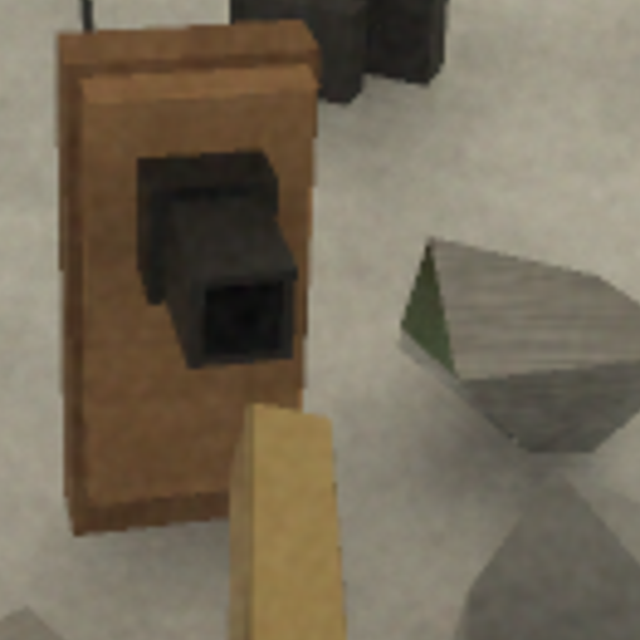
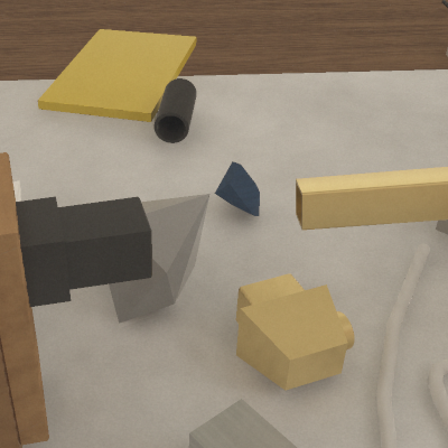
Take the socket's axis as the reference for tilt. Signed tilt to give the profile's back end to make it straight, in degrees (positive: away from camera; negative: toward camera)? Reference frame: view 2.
+13°
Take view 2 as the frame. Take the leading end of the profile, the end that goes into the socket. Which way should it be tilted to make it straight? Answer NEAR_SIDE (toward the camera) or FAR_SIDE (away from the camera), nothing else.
NEAR_SIDE
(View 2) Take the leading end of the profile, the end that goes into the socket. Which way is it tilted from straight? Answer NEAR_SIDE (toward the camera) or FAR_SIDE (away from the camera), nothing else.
FAR_SIDE
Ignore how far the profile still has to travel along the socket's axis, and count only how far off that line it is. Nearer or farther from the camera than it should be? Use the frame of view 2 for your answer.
nearer
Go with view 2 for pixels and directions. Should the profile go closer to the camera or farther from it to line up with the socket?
Farther
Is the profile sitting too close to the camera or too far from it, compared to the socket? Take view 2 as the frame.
Too close
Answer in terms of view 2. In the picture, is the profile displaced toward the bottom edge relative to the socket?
No
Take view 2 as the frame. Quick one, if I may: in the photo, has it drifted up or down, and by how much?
Up, 2.7 mm
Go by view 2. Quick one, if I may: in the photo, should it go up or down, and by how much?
Down, 2.7 mm
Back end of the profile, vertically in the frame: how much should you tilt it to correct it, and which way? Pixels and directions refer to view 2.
4°, up
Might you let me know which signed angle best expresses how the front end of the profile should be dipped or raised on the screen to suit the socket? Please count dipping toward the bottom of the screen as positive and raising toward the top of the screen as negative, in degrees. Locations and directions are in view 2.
+4°
